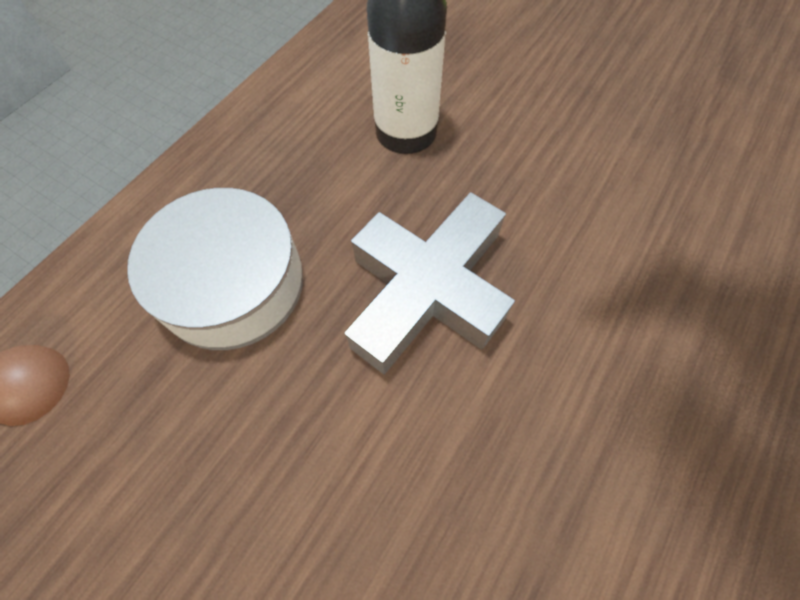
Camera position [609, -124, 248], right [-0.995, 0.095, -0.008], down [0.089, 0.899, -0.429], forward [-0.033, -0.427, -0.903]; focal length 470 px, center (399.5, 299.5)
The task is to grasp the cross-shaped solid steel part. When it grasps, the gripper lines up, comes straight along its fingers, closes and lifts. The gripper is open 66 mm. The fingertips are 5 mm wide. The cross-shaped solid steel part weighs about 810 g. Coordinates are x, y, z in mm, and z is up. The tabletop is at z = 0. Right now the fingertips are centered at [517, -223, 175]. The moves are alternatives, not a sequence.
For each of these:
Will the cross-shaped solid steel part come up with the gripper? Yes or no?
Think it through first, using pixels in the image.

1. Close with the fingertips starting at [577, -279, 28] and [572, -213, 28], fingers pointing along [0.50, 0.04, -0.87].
Open fingertips: [433, 216] and [460, 322]
Their height above the table: 28 mm
Way in: clear.
Between the pads: nothing. They close 4 mm short of it.
Answer: No

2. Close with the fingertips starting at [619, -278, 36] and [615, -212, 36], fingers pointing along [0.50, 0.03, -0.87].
Open fingertips: [358, 215] and [373, 326]
Their height above the table: 36 mm
Way in: clear.
Between the pads: nothing. They close 13 mm short of it.
Answer: No
